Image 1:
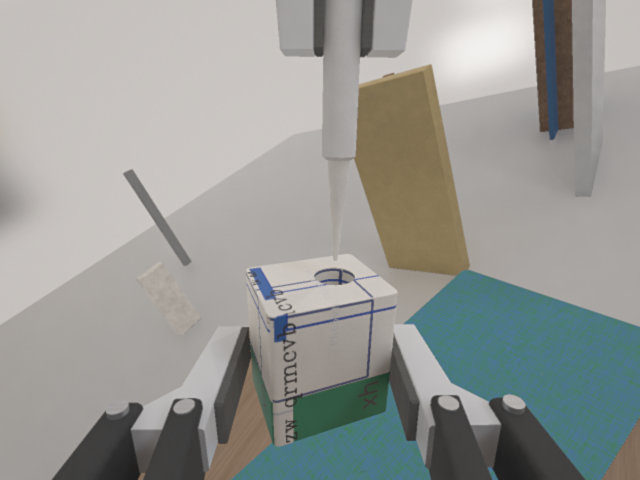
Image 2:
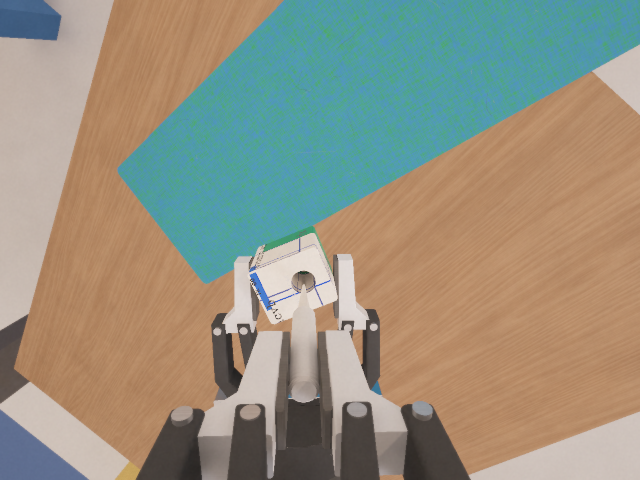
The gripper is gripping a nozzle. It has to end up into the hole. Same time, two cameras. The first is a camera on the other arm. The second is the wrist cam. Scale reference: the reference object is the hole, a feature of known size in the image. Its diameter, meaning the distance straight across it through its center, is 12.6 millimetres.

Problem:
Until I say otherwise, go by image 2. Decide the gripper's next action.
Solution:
It's lined up and straight, so slide it straight in.
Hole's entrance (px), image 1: (334, 275)
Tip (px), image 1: (335, 260)
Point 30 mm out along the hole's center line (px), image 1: (337, 178)
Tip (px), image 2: (303, 285)
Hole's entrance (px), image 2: (303, 282)
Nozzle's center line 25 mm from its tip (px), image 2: (303, 309)
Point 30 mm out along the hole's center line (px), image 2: (303, 310)
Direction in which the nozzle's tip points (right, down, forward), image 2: [-0.04, -0.28, 0.96]
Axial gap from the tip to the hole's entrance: 5.0 mm
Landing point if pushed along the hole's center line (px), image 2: (303, 281)
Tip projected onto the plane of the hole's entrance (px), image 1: (334, 275)
